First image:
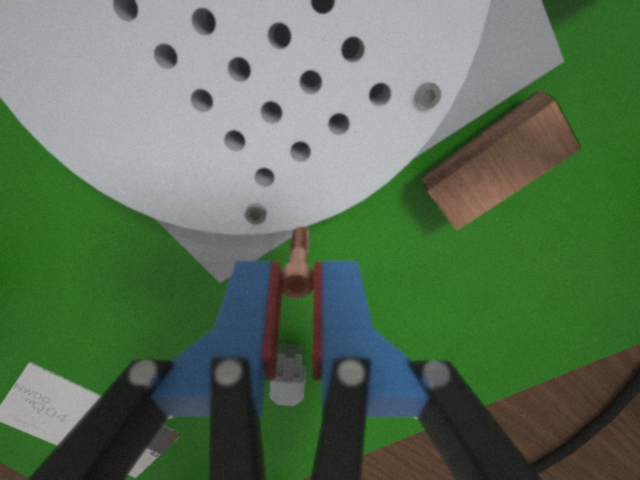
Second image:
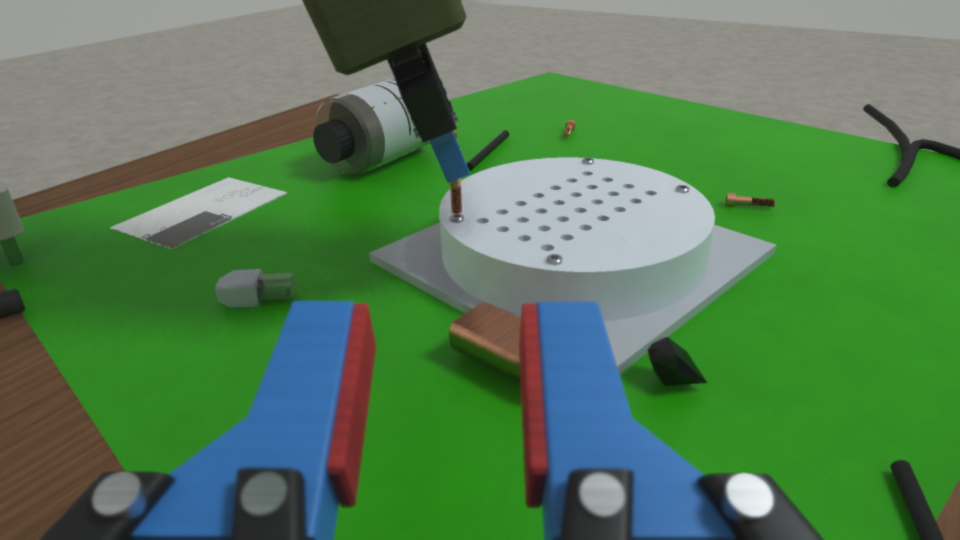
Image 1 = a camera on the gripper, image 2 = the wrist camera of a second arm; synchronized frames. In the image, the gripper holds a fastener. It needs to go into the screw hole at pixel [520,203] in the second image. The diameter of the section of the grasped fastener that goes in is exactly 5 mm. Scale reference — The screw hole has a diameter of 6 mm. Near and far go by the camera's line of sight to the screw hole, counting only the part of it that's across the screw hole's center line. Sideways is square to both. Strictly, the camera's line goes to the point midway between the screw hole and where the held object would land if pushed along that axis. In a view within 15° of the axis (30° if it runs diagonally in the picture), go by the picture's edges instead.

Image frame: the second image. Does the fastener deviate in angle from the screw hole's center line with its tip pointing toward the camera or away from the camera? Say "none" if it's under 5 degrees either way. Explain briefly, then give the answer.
Tip at [456, 212]
10 mm back along its center line: [455, 191]
If it were straight, that would be at [455, 191]
The difference has a component of 0.0 px away from the camera
At about 0.9 px/mm, that's 0.0 / 0.9 = 0.0 mm
Its tail end leans asin(0.0 / 10) = 0° that way
Final answer: none
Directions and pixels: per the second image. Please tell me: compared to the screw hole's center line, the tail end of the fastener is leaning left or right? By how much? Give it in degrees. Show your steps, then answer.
Tip at [456, 212]
10 mm back along its center line: [455, 191]
If it were straight, that would be at [455, 191]
The difference has a component of 0.0 px right
At about 2.28 px/mm, that's 0.0 / 2.28 = 0.0 mm
Its tail end leans asin(0.0 / 10) = 0° that way
Final answer: 0 degrees
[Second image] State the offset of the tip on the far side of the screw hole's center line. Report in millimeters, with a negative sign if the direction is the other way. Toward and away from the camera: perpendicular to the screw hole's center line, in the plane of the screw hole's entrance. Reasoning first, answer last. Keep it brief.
The second image: tip at [456, 212], screw hole at [520, 203]
The first image: tip at [301, 233], screw hole at [202, 100]
Let g be the gap along the axis, d the offset away from the second image's camera, and s the offset to the right in the second image
s ≈ -30.1 mm
In the second image it looks -3.7 mm out along the axis: 0.91 g + 0.41 d + 0.02 s = -3.7
In the first image it looks 43.3 mm across the axis (down is positive): -0.62 d - 0.78 s = 43.3
Solving: g = 11.0 mm, d = -32.0 mm
Final answer: -32.0
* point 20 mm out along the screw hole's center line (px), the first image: [178, 115]
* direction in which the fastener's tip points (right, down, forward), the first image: [0.00, -0.48, 0.88]
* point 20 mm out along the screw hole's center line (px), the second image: [520, 165]
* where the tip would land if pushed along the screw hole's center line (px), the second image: [457, 233]
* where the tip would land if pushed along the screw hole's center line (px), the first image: [302, 217]
